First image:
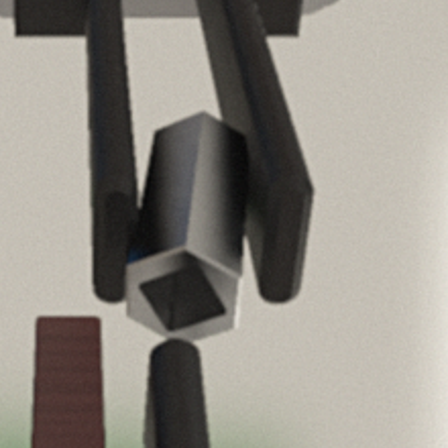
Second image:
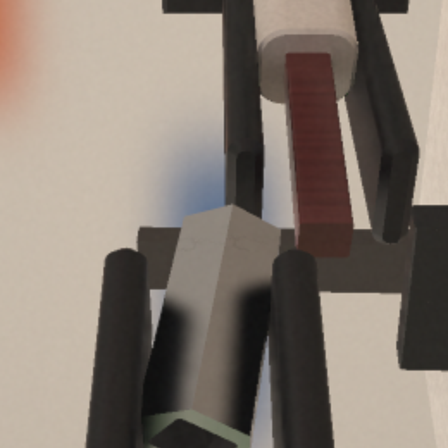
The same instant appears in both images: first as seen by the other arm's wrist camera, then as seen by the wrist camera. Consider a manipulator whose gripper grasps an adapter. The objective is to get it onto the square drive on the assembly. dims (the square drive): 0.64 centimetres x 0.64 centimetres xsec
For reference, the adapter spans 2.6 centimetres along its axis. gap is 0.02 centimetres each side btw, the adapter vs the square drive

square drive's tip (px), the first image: (68, 341)
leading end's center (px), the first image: (182, 299)
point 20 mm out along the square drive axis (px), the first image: (68, 220)
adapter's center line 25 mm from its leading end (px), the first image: (200, 161)
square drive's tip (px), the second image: (324, 240)
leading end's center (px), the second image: (231, 239)
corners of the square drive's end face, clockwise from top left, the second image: (299, 223), (354, 223), (349, 257), (296, 257)
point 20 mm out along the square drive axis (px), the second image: (340, 389)
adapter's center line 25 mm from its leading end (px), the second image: (193, 436)
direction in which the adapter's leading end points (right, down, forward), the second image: [0.18, -0.67, 0.72]
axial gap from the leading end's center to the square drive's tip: 2.5 mm
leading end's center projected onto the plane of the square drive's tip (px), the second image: (231, 222)
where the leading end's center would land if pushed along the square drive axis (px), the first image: (184, 316)
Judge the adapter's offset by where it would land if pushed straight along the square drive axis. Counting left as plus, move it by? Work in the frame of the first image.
11.3 mm
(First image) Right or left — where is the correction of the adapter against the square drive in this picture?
Left
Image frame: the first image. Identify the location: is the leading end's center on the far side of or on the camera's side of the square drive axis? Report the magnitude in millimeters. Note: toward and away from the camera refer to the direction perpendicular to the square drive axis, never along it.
camera's side, 2.4 mm
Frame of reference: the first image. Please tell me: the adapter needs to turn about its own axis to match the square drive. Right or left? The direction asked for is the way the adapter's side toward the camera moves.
right
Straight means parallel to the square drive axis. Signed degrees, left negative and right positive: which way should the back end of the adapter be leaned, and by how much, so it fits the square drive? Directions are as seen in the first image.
-9°
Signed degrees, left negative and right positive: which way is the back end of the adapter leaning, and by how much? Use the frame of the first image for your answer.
+9°
